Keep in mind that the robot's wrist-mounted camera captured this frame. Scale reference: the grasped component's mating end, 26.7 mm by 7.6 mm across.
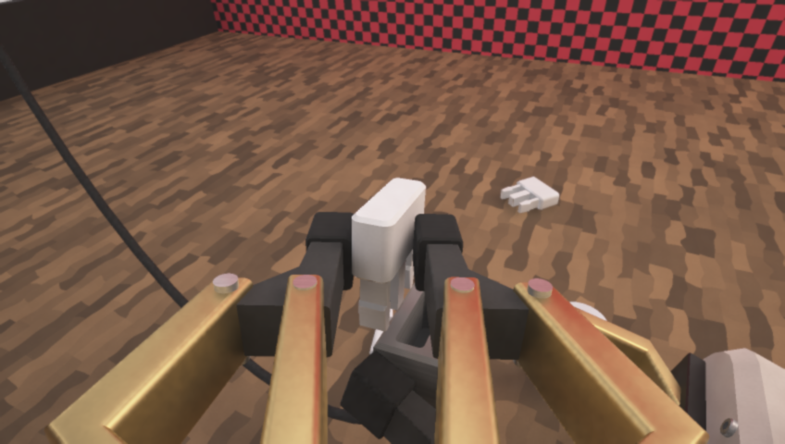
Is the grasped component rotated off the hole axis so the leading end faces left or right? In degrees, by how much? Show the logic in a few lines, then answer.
Leading end at [387, 303]
30 mm back along its center line: [391, 207]
If it were straight, that would be at [389, 208]
The difference has a component of 1.9 px right
At about 3.87 px/mm, that's 1.9 / 3.87 = 0.5 mm
Its back end leans asin(0.5 / 30) = 1° that way, so its leading end points left
=> 1° left
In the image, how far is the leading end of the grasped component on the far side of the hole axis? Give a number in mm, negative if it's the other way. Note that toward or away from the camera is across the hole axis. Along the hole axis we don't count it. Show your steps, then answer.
Leading end at [387, 303], hole at [424, 315]
Gap along the axis ≈ 5.5 mm
Pushed straight in, it lands at [387, 318]
Its miss has a component of 5.3 px towards the camera
Scale that way ≈ 2.16 px/mm
Offset = 5.3 / 2.16 = 2.5 mm
=> -2.5
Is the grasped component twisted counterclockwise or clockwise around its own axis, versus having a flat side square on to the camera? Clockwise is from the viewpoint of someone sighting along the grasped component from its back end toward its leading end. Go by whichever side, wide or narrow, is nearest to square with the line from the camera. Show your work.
Across its leading end, its midline runs from [375, 300] to [400, 306]
Square to the camera, that would run from [374, 302] to [401, 303]
So it's rolled about 19° clockwise
=> clockwise
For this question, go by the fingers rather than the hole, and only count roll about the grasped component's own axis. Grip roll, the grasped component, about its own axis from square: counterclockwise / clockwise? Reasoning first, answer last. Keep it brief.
Across its leading end, its midline runs from [375, 300] to [400, 306]
Square in the fingers, that would run from [374, 303] to [401, 303]
So it's rolled about 20° clockwise
=> clockwise
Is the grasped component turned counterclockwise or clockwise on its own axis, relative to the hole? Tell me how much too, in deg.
2° counterclockwise
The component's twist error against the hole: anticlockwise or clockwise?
The twist error is anticlockwise.
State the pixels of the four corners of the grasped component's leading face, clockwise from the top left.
[389, 279], [412, 284], [385, 332], [358, 324]
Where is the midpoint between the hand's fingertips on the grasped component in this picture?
[384, 238]
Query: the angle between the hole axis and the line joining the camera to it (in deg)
52
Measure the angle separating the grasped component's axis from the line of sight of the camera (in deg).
54
